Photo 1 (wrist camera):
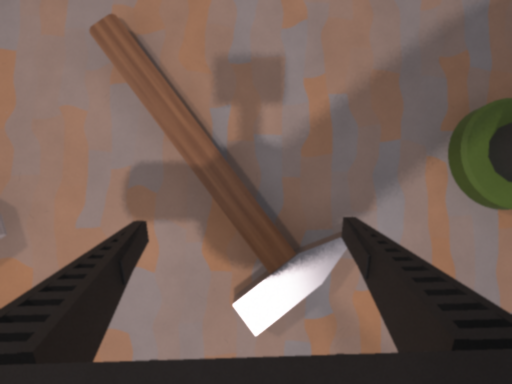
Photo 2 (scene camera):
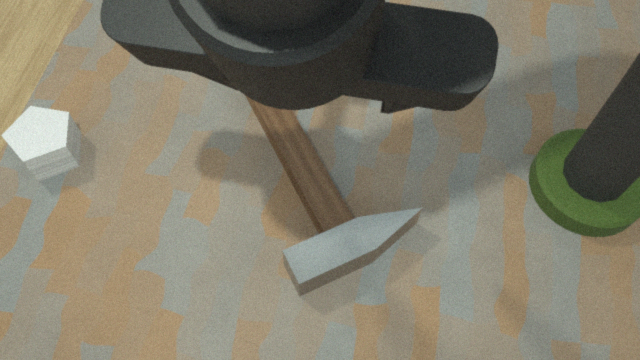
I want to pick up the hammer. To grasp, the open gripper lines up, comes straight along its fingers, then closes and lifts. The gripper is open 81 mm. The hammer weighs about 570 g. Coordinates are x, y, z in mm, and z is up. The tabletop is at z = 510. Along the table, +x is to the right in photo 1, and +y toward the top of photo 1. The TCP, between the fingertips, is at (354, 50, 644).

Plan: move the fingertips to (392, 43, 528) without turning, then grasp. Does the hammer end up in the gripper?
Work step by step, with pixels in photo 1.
Open fingertips: (242, 234) and (348, 231)
Their height above the table: 18 mm
Way in: a finger hits the hammer at (352, 239).
Answer: No.

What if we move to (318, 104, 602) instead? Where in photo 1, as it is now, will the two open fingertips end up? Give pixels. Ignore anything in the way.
(106, 129) and (253, 127)

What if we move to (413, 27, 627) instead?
(285, 279) and (456, 275)

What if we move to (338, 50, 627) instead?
(125, 229) and (298, 226)

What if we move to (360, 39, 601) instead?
(182, 249) and (331, 246)
